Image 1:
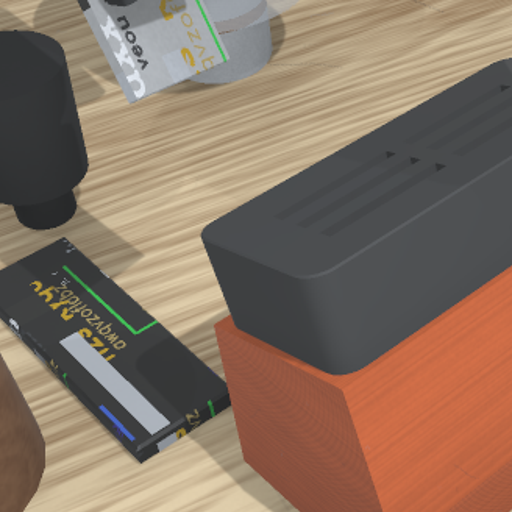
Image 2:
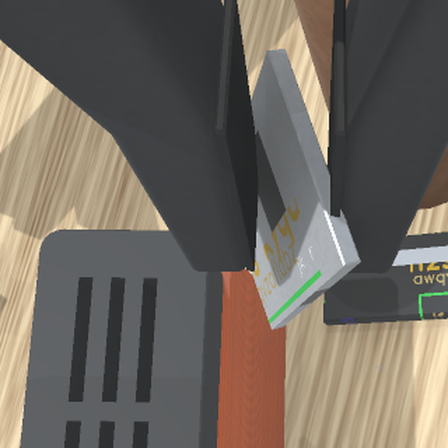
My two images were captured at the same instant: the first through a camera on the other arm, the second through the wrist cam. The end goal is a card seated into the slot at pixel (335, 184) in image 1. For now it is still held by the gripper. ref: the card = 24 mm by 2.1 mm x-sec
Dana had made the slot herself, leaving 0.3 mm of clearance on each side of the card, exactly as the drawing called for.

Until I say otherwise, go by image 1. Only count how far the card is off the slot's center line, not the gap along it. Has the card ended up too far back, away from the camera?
Yes
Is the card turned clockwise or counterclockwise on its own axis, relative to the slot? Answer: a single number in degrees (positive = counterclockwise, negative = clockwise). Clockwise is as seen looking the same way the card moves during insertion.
21.2
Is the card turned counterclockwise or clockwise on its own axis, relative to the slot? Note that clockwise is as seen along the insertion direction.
Counterclockwise
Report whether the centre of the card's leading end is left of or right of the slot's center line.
Left
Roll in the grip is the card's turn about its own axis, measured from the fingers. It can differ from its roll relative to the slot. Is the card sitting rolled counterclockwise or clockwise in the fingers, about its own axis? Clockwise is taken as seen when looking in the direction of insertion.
Counterclockwise
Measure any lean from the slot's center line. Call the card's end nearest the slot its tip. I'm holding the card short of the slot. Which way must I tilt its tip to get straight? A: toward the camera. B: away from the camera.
B
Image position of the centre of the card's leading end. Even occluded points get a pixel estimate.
x=182, y=81
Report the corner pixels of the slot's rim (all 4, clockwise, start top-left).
x=272, y=216, x=385, y=151, x=396, y=153, x=282, y=220
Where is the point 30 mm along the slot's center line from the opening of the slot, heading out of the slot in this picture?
x=282, y=2
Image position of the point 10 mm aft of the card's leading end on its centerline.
x=153, y=22
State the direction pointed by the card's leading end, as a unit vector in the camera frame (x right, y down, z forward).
[0.40, 0.86, 0.31]
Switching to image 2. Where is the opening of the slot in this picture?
x=146, y=338
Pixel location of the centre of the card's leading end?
x=252, y=258
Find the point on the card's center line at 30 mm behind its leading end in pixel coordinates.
x=308, y=164
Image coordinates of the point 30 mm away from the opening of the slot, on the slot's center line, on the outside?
x=79, y=288
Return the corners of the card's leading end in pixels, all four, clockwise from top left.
x=222, y=189, x=234, y=187, x=283, y=326, x=271, y=330
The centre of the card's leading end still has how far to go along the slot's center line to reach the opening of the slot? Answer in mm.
19.0 mm
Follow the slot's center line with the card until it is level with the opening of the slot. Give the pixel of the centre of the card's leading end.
x=263, y=295
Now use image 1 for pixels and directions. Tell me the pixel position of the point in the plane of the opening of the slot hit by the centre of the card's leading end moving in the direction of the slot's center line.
x=220, y=184
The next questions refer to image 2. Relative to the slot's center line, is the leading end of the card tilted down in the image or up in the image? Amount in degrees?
Up, 1.6°
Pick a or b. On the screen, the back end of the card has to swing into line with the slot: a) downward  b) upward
b
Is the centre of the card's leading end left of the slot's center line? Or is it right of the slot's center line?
Right
